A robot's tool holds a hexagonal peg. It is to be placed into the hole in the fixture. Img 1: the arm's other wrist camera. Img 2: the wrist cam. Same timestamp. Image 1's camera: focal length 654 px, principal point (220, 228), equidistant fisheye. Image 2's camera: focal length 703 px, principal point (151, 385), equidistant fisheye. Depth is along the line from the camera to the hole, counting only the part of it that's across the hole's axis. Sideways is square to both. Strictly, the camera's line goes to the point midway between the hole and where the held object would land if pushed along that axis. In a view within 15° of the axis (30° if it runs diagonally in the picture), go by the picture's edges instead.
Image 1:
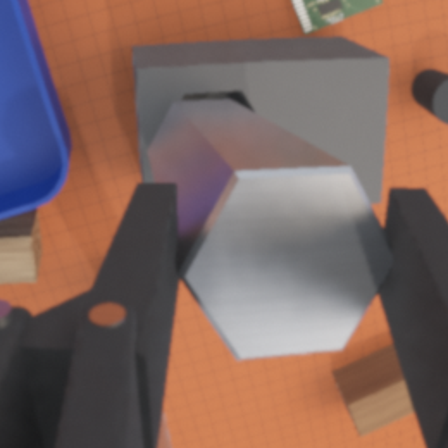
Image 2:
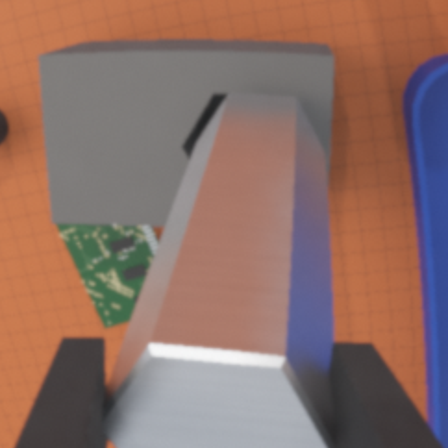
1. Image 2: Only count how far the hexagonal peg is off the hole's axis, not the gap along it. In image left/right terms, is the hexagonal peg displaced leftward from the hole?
No
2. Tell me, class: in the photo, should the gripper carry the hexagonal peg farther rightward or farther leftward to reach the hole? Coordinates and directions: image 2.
It should carry it farther leftward.
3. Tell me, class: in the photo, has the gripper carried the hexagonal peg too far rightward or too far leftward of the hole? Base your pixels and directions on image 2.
It has carried it too far rightward.
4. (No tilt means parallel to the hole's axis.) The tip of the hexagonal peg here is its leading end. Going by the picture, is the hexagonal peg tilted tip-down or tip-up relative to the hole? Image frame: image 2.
tip-up
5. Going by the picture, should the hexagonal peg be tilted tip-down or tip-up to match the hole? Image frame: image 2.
tip-down
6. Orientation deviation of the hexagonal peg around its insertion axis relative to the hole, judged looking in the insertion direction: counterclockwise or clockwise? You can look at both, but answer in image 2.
clockwise
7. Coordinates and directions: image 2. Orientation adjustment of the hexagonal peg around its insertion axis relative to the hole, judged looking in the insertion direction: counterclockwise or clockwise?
counterclockwise
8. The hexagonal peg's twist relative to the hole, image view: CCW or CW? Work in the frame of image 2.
CW
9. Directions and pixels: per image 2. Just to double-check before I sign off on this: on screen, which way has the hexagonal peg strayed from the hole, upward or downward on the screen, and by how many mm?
Upward, 2.1 mm
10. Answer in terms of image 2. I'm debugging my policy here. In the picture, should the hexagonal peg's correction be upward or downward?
Downward
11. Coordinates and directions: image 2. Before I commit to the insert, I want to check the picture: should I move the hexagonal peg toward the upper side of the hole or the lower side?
Move it toward the lower side in the picture.
